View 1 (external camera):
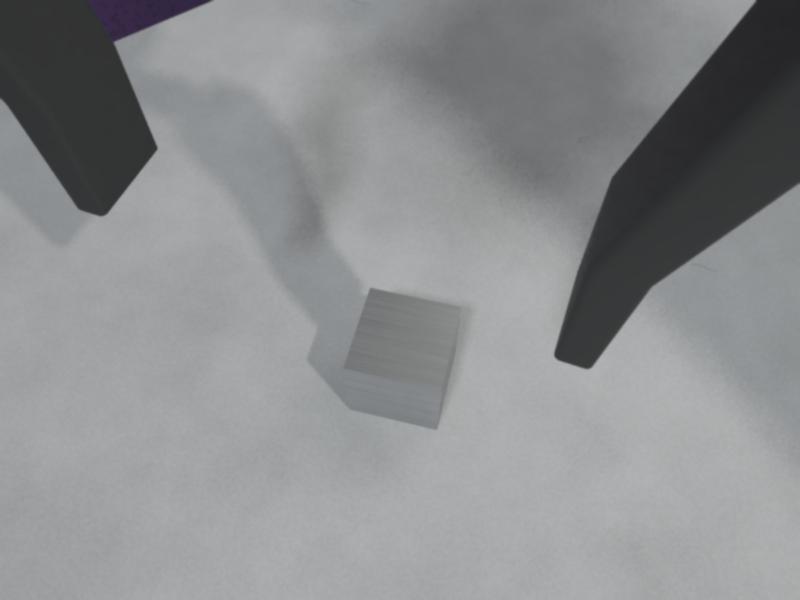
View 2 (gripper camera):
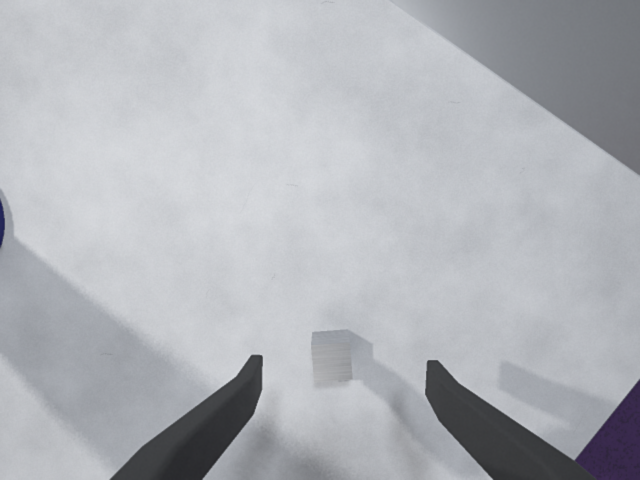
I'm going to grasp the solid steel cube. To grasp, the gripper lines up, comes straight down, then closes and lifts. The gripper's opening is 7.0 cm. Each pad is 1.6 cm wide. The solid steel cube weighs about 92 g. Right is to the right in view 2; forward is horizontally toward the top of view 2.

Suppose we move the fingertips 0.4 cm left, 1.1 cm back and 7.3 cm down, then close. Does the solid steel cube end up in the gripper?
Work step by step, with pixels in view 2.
Open fingertips: (275, 336) and (388, 340)
Their height above the table: 0.8 cm
Way in: clear.
The fingers overlap it by 1.5 cm from their tips.
Width at the pads: 2.3 cm
Once gripped, the pads press on it head-on.
Weight: about 92 g
Center of mass: (331, 354), 0.8 cm horizontally from the middle of where it's gripped
The pads can hold that.
Answer: Yes.

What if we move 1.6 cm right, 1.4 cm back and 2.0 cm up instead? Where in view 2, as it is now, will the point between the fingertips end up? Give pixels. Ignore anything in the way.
(388, 434)

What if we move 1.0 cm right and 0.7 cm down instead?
(365, 368)

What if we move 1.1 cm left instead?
(319, 375)

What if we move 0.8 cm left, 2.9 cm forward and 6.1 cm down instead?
(325, 279)

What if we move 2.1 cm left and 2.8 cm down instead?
(300, 350)

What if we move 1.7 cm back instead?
(343, 412)

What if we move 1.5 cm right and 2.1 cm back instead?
(378, 422)

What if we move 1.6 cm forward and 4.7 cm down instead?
(340, 308)
